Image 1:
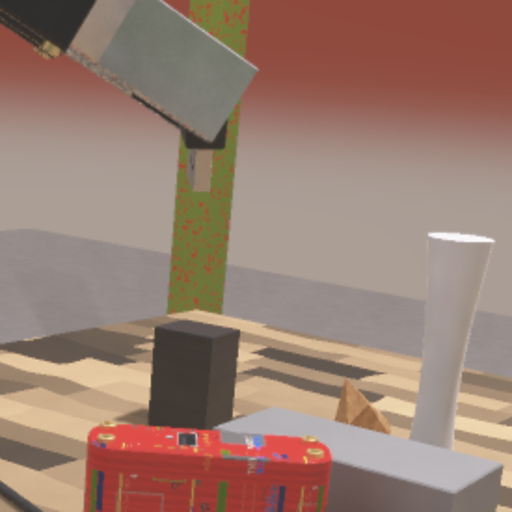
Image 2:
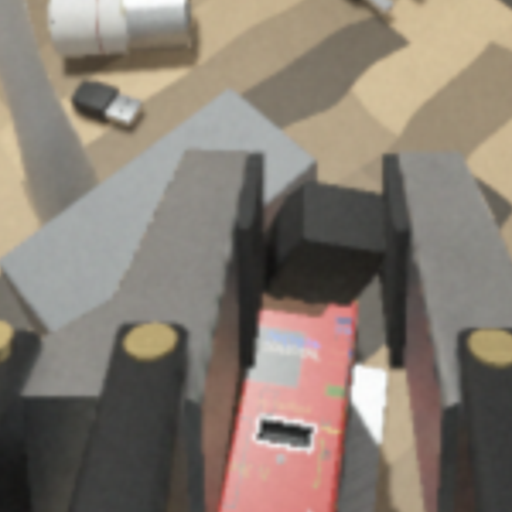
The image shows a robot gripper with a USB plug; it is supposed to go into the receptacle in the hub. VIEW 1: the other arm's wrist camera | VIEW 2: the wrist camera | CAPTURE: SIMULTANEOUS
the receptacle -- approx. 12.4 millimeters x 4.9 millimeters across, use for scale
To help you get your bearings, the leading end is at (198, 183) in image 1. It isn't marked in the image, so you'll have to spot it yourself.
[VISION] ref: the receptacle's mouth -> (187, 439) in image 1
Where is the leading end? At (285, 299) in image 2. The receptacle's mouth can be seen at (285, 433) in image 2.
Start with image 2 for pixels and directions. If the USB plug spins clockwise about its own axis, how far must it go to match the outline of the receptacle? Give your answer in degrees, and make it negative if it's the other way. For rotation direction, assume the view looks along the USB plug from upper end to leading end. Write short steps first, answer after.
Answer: Across its leading end, its midline runs from (249, 294) to (321, 305)
Matched to the receptacle, that would run from (250, 289) to (320, 310)
So it's rolled about 8° counterclockwise
=> 8
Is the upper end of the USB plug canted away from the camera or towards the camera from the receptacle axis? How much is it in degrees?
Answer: towards, 5°
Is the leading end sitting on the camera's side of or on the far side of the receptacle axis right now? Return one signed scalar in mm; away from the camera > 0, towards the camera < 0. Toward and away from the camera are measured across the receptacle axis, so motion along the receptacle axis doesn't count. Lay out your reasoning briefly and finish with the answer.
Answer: Image 2: leading end at (285, 299), receptacle at (285, 433)
Image 1: leading end at (198, 183), receptacle at (187, 439)
Let g be the gap along the axis, d the offset away from image 2's camera, and s the offset to the right in image 2
s ≈ 1.8 mm
In image 2 it looks 18.6 mm out along the axis: 0.3 g + 0.95 d - 0.01 s = 18.6
In image 1 it looks 68.8 mm out along the axis: 0.96 g + 0.08 d - 0.28 s = 68.8
Solving: g = 72.5 mm, d = -3.3 mm
=> -3.3
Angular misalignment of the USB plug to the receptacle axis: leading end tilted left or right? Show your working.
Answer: Leading end at (285, 299)
20 mm back along its center line: (323, 246)
If it were straight, that would be at (282, 236)
The difference has a component of 40.4 px right
At about 6.91 px/mm, that's 40.4 / 6.91 = 5.8 mm
Its upper end leans asin(5.8 / 20) = 17° that way, so its leading end points left
=> left
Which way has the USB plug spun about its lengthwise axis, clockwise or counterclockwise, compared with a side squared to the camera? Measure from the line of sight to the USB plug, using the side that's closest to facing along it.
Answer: counterclockwise
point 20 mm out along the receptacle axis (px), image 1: (193, 372)
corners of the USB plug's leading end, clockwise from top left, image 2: (250, 280), (321, 291), (320, 319), (248, 308)
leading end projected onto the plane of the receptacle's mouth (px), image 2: (294, 449)
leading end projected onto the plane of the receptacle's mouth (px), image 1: (177, 441)
